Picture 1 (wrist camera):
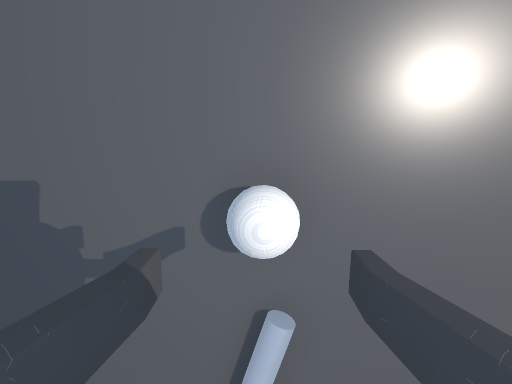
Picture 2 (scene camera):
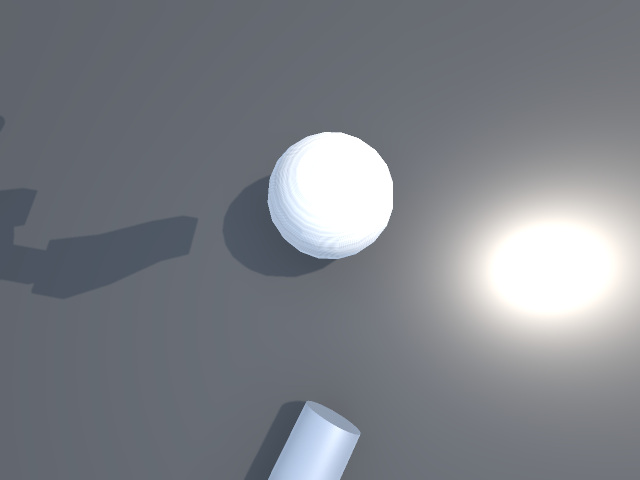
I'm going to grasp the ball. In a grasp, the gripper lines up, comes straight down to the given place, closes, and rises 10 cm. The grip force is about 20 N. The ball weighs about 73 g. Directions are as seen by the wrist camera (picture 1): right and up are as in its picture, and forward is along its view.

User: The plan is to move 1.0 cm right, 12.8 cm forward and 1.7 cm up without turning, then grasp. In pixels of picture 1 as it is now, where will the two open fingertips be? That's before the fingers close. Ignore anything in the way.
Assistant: (221, 210) and (315, 211)

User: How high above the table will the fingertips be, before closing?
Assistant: 3.3 cm

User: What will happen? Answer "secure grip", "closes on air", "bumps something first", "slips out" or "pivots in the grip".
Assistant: secure grip

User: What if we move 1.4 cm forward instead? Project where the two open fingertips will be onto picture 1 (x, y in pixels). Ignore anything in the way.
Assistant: (171, 262) and (340, 263)

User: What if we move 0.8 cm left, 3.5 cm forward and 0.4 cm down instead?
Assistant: (166, 260) and (314, 261)
